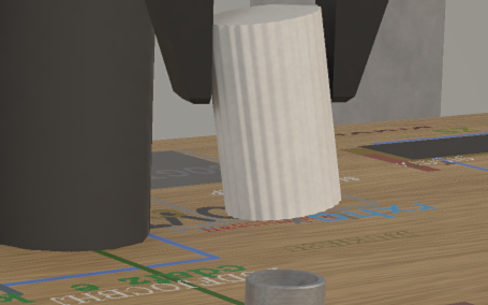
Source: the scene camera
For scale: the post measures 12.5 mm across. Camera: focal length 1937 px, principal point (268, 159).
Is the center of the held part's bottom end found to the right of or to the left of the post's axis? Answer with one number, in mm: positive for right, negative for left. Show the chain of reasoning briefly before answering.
Bottom at (283, 204), post at (285, 278)
Gap along the axis ≈ 11.7 mm
Pushed straight on, it lands at (281, 279)
Its miss has a component of 4.7 px left
Scale that way ≈ 6.47 px/mm
Offset = 4.7 / 6.47 = 0.7 mm
Answer: -0.7
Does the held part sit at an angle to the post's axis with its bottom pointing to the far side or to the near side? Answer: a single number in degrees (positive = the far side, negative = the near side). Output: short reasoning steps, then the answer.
If it were straight, the held part would be seen about 79° from end-on
It's seen about 76° from end-on
Its back end leans 79 - 76 = 3° to the near side, so its bottom points to the far side
Answer: +3
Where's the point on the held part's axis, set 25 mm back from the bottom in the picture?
(265, 44)
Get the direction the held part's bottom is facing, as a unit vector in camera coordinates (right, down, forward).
[0.11, 0.97, 0.23]
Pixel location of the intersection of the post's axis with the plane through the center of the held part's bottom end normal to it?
(288, 203)
